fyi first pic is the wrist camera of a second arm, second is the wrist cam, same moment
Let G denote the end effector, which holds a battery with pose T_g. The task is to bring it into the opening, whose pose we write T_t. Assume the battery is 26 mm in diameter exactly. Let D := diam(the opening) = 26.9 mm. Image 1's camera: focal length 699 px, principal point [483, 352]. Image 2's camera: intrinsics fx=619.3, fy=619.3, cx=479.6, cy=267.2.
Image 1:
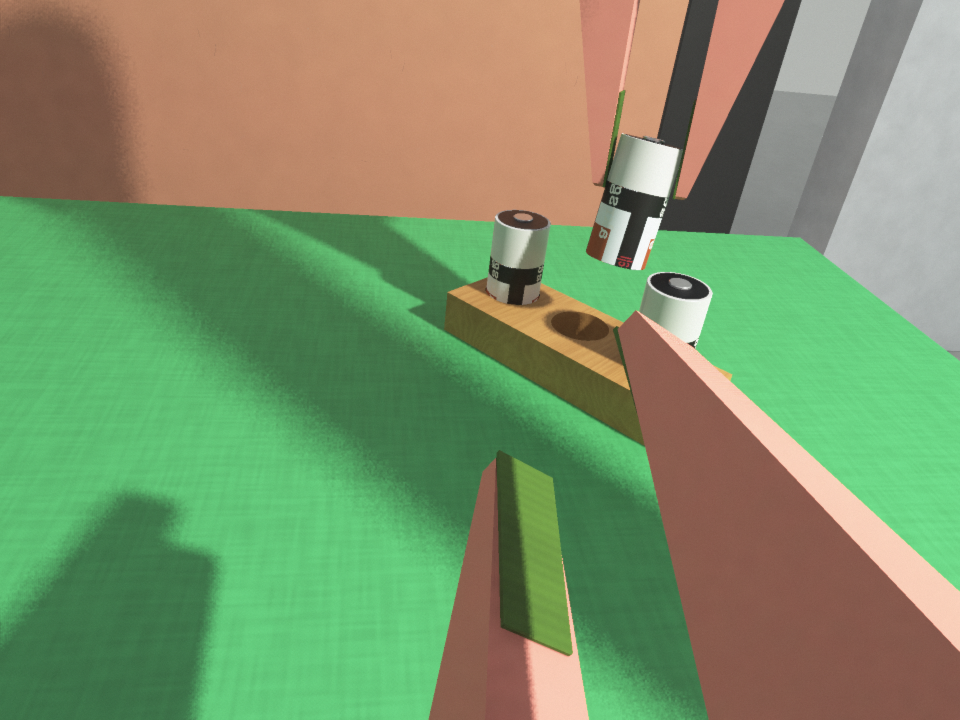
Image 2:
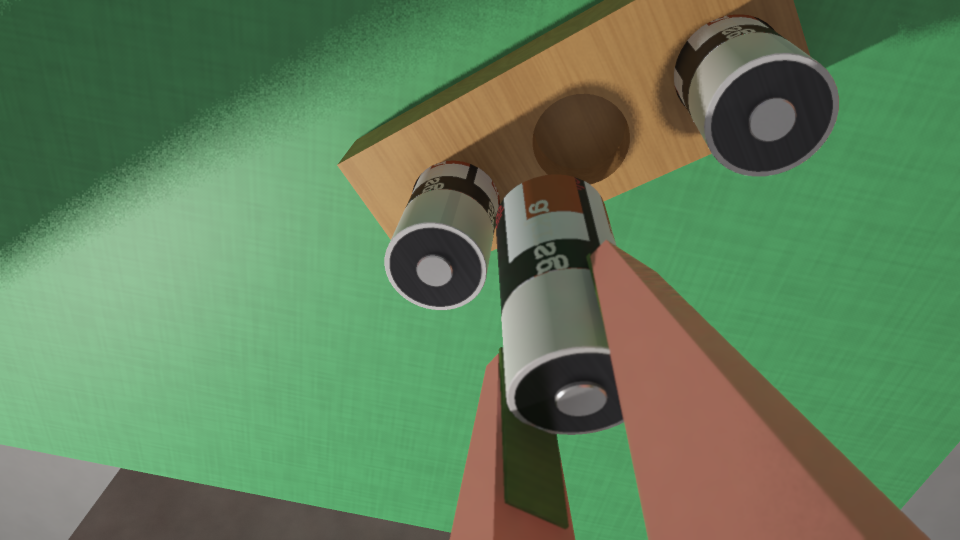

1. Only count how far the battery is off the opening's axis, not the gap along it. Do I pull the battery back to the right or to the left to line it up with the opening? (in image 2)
right
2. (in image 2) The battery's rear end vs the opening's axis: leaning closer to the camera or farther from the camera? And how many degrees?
Farther, 11°
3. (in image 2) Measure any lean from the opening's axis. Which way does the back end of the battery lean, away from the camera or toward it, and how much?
Away from the camera, 11 degrees.
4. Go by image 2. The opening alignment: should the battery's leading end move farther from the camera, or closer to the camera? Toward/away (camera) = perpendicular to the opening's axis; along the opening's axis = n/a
Closer
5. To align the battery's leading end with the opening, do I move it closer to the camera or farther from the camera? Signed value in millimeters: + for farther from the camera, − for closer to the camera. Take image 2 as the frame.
-5.0
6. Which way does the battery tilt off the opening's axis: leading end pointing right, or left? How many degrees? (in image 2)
Left, 6°
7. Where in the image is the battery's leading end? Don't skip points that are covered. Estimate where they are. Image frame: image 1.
[614, 260]
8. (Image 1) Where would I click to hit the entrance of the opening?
[580, 325]
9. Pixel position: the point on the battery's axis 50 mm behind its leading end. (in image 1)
[653, 141]
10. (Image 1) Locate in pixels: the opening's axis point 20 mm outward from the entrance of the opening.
[588, 286]
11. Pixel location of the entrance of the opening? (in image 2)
[580, 141]
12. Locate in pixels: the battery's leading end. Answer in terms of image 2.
[550, 219]
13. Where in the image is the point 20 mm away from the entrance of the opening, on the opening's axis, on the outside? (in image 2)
[583, 170]
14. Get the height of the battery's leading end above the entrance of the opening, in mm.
36.1 mm
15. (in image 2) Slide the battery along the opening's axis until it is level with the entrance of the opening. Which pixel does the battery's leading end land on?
[551, 160]
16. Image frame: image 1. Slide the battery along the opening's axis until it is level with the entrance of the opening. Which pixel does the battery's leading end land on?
[598, 333]
